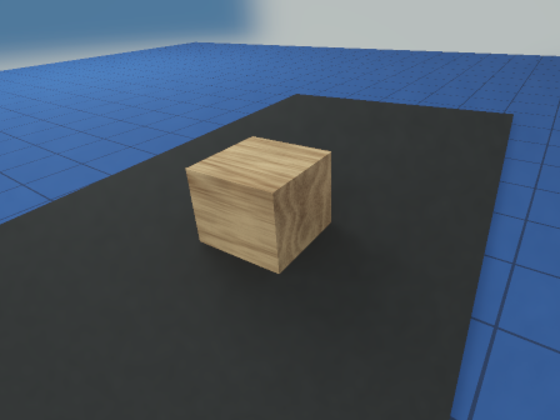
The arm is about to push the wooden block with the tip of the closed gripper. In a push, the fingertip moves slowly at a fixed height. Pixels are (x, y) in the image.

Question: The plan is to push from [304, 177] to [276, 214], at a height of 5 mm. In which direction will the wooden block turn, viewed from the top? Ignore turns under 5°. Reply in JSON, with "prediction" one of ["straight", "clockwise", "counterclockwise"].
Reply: {"prediction": "straight"}

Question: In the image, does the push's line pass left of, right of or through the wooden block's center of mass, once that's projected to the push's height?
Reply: Through it

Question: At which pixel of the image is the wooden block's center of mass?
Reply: [264, 197]
